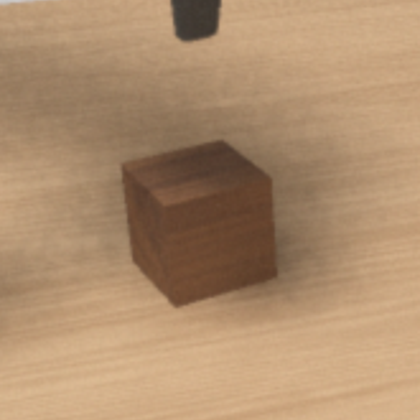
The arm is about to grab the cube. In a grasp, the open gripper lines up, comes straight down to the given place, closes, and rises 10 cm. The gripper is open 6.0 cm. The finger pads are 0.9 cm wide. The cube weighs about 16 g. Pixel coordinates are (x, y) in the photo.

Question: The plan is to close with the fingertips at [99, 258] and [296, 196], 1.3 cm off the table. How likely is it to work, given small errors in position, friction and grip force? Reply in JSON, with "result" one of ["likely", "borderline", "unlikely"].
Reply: {"result": "likely"}
